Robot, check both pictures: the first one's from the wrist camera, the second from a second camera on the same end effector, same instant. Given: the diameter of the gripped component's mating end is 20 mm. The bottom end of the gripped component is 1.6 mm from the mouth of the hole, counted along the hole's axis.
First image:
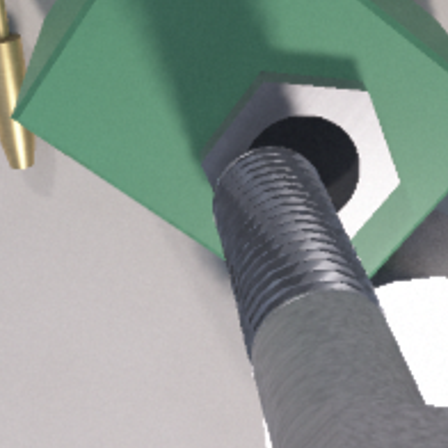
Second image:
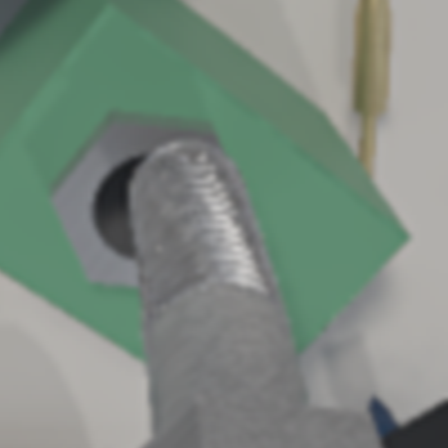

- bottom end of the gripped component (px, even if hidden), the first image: (267, 198)
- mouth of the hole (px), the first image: (300, 173)
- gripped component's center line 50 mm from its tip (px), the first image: (319, 344)
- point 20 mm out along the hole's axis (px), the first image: (314, 220)
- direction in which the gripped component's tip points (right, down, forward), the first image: [-0.06, -0.57, 0.82]
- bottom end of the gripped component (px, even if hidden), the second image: (187, 192)
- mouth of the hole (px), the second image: (151, 209)
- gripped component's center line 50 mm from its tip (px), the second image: (217, 341)
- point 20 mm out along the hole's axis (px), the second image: (166, 262)
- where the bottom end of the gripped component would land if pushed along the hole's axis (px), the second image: (186, 188)
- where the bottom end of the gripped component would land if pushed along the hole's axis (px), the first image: (266, 194)
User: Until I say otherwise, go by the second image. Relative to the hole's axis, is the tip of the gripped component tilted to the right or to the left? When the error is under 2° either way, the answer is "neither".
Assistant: right
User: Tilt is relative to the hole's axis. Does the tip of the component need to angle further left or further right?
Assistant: Further left
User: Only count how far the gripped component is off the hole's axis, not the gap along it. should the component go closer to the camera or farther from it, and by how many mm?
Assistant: farther from the camera, 1.8 mm
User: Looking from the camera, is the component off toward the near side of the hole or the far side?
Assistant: Near side
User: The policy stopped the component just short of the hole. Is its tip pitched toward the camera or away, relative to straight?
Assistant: Its tip is pitched away from the camera.
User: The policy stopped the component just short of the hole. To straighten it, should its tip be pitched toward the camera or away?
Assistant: Its tip should be pitched toward the camera.
